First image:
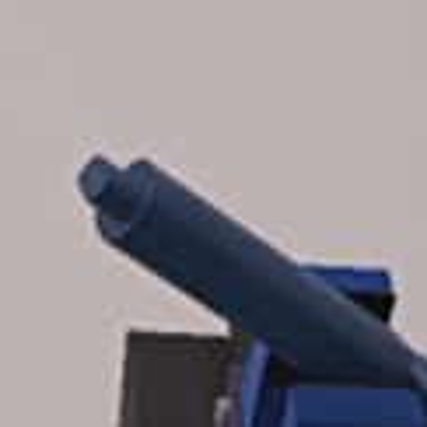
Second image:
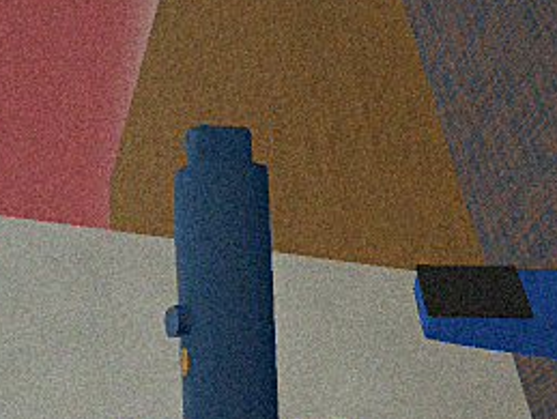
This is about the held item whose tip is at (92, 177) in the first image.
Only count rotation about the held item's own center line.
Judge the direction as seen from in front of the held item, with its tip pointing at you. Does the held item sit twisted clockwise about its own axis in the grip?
no
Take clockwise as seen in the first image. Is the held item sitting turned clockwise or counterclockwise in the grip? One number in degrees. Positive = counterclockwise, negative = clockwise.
+19
